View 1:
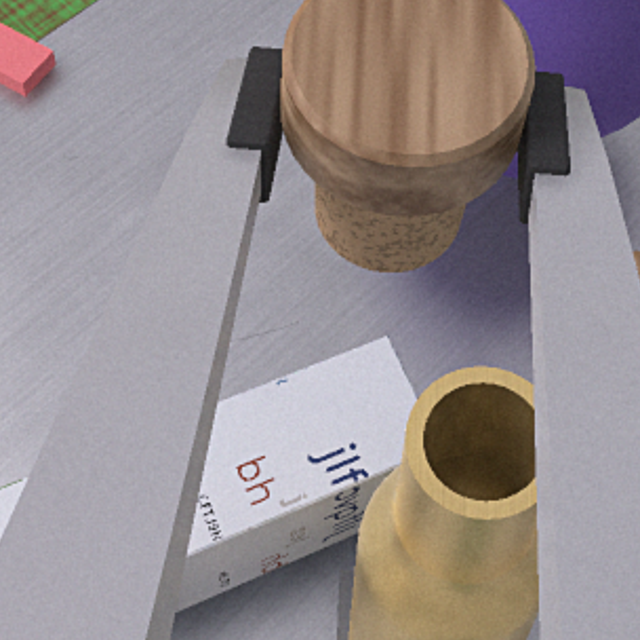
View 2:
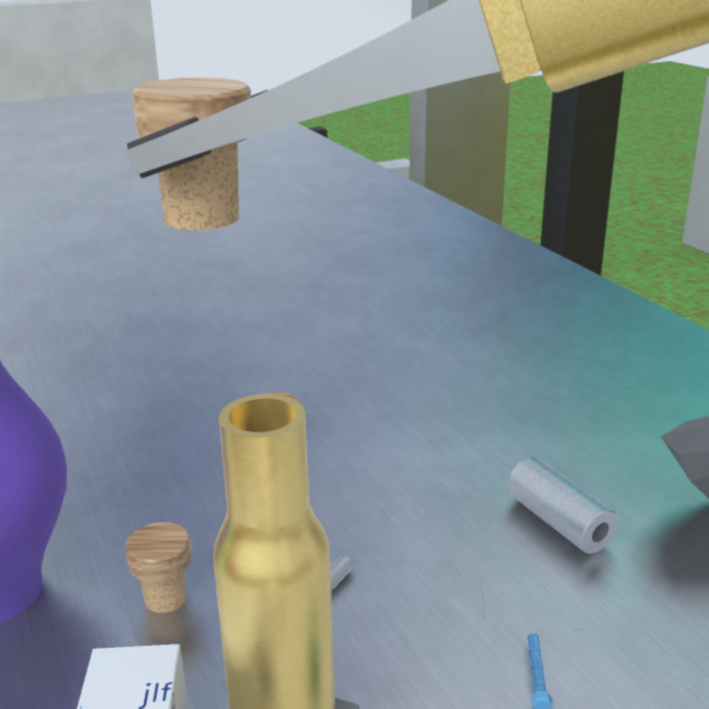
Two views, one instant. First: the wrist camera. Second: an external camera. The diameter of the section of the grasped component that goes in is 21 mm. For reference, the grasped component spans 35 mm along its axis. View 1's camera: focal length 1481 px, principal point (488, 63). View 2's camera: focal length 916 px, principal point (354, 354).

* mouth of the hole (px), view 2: (262, 414)

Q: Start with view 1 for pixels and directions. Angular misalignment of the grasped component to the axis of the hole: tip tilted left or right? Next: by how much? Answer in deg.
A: 1 deg left
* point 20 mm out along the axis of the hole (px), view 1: (497, 392)
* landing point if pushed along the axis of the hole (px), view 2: (222, 444)
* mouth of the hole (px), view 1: (484, 440)
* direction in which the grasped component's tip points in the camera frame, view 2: [0.00, 0.90, 0.43]
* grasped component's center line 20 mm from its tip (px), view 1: (400, 124)
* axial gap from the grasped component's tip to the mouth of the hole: 71.0 mm
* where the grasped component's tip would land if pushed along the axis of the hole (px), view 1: (368, 420)
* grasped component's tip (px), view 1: (388, 207)
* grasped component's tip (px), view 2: (201, 218)
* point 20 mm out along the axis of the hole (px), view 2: (258, 358)
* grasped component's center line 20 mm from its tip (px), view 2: (196, 143)
